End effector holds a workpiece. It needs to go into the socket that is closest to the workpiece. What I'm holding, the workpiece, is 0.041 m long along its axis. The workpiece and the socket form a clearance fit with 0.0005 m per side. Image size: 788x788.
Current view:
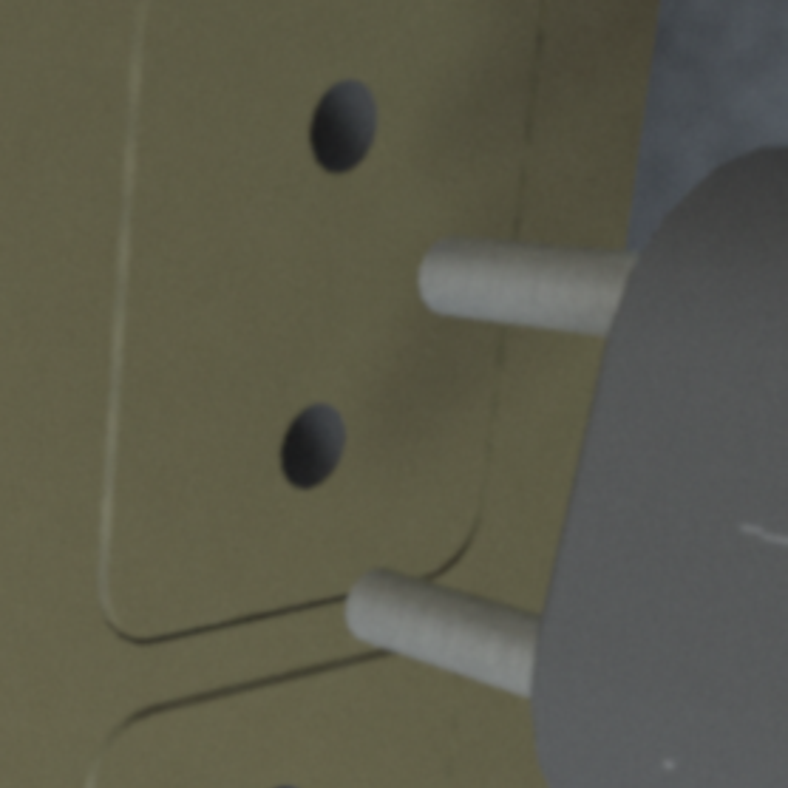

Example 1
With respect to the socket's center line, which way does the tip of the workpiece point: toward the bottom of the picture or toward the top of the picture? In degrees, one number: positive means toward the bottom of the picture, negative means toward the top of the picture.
+3
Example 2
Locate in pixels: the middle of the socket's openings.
[327, 290]
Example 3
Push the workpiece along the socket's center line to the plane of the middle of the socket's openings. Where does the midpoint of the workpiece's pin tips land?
[313, 414]
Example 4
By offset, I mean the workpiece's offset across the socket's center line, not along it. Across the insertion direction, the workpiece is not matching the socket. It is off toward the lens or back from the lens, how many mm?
Back from the lens, 2 mm.
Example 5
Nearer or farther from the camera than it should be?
farther
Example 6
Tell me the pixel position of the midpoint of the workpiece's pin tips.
[404, 439]
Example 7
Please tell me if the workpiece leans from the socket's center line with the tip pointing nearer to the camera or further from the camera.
Further
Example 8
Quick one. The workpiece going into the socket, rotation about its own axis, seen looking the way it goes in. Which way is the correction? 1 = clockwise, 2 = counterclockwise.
2
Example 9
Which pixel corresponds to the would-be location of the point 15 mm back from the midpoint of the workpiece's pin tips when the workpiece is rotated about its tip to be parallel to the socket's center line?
[648, 508]
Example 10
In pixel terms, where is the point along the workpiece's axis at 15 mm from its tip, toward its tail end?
[643, 491]
